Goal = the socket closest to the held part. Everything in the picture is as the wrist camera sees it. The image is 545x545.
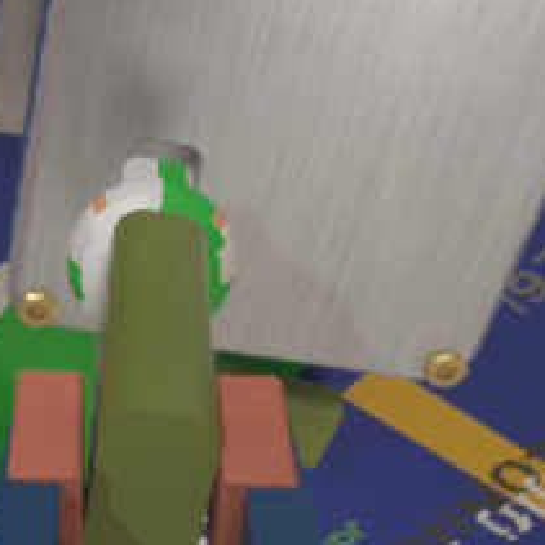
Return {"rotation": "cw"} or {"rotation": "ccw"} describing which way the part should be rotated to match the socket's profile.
{"rotation": "cw"}

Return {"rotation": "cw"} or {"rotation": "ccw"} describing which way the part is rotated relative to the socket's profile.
{"rotation": "ccw"}

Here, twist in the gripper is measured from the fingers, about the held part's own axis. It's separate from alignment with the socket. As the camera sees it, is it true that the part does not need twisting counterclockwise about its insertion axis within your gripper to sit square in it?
No

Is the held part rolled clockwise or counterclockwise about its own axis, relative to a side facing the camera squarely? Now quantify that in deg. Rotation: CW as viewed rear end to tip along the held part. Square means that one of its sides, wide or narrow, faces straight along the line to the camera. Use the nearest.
clockwise, 7°

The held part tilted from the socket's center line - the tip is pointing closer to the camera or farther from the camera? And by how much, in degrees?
farther, 4°

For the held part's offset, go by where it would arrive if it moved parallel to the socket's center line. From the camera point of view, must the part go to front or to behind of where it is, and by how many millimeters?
To behind, 6.4 mm

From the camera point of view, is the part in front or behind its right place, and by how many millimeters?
In front, 6.4 mm

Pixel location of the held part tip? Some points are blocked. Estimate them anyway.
(151, 205)

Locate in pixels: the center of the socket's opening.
(158, 190)

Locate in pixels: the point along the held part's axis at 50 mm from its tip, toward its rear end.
(148, 445)

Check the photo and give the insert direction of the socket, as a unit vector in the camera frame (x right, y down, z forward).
[0.07, -0.54, 0.84]

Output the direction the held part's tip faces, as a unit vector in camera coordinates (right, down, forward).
[0.10, -0.47, 0.88]

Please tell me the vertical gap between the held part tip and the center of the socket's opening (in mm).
13.5 mm

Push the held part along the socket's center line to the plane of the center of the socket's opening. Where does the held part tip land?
(149, 154)

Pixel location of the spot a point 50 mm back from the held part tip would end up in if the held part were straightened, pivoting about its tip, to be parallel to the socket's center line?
(162, 473)
